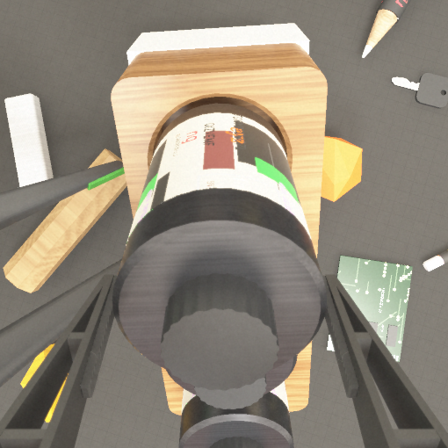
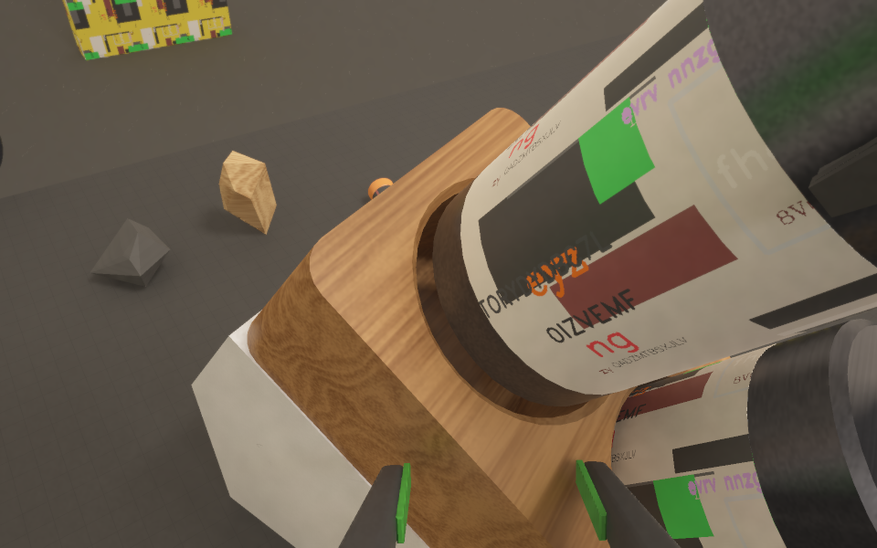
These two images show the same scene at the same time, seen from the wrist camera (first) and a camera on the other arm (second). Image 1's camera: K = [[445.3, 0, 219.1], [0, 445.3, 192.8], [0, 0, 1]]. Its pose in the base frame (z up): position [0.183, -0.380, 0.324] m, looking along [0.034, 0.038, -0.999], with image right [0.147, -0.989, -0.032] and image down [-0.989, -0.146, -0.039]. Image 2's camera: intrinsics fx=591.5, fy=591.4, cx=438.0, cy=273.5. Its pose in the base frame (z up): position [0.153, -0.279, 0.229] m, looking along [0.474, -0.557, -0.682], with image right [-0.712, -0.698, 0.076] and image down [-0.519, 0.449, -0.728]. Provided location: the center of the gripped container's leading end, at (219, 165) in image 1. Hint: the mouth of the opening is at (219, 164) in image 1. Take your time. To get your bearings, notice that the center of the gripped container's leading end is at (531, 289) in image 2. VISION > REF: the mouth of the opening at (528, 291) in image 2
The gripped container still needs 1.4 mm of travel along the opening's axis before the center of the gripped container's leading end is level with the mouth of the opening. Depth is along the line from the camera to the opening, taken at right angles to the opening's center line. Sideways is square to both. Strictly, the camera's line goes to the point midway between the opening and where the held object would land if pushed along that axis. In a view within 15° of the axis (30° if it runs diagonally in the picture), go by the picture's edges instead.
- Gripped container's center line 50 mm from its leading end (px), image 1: (219, 231)
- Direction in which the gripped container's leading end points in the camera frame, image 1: [0.00, -0.50, 0.87]
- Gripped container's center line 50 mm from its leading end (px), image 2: (715, 181)
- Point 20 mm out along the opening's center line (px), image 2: (587, 257)
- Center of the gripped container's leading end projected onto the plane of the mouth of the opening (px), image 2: (527, 291)
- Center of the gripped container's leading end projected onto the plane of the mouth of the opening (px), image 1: (219, 163)
